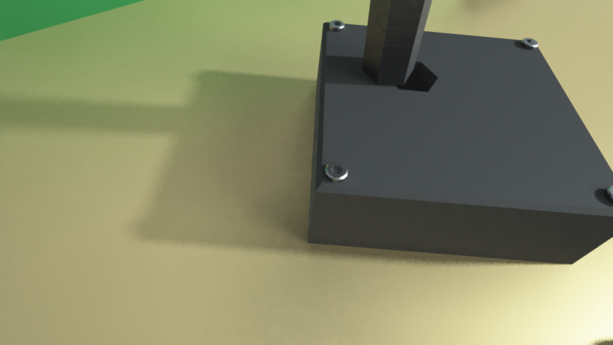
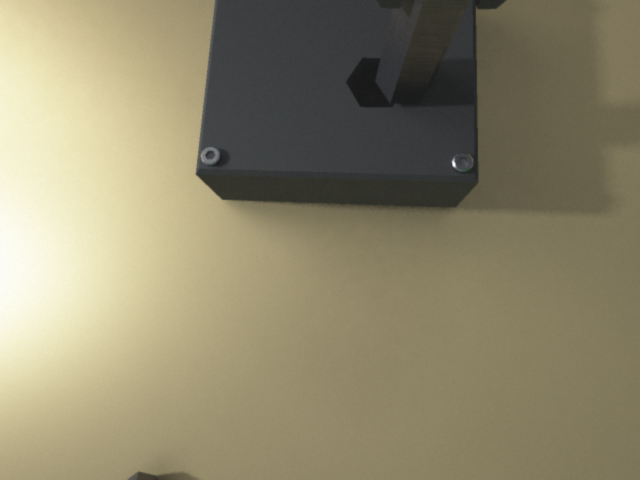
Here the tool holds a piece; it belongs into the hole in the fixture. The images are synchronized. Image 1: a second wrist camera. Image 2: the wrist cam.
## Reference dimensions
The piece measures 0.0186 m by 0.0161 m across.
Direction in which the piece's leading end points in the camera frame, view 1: [0.02, 0.56, 0.83]
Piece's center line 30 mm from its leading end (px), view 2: (428,10)
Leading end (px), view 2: (403,81)
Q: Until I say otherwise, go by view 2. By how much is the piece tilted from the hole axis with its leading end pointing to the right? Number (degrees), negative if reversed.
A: -4
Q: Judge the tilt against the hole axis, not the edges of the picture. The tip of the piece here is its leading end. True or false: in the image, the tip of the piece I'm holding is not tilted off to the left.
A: False
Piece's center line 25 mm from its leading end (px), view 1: (400,4)
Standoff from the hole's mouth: 1.2 mm
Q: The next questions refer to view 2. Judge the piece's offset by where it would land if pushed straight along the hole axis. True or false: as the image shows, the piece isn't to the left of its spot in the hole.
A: True
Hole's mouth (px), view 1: (410,75)
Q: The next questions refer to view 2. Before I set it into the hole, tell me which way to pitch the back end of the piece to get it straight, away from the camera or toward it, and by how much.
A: Toward the camera by 5°
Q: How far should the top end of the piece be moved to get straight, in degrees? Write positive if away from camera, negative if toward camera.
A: -5°
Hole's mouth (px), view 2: (377,82)
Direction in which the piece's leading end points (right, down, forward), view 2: [-0.02, 0.26, 0.97]
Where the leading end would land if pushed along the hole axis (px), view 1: (386,72)
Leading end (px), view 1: (387,69)
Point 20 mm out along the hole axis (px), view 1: (428,23)
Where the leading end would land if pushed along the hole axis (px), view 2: (403,83)
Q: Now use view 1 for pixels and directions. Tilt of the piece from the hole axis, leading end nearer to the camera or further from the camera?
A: Further
